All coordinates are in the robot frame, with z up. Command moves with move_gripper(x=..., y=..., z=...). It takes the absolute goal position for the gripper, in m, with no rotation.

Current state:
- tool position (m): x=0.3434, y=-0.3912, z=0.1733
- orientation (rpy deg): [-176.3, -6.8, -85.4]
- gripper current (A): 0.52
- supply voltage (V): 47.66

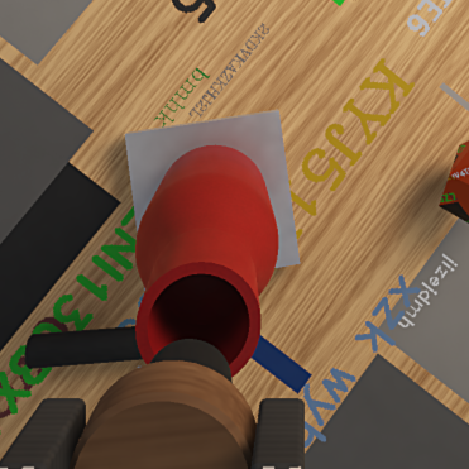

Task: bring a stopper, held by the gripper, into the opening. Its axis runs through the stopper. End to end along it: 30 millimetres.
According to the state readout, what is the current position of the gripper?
x=0.3434, y=-0.3912, z=0.1733

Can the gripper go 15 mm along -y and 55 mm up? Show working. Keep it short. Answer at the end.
Now at x=0.3434, y=-0.3912, z=0.1733
Move by x=0.0000, y=-0.0150, z=0.0550
x: 0.3434 + 0.0000 = 0.3434
y: -0.3912 - 0.0150 = -0.4062
z: 0.1733 + 0.0550 = 0.2283
So: move_gripper(x=0.3434, y=-0.4062, z=0.2283)

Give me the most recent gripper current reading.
0.52 A
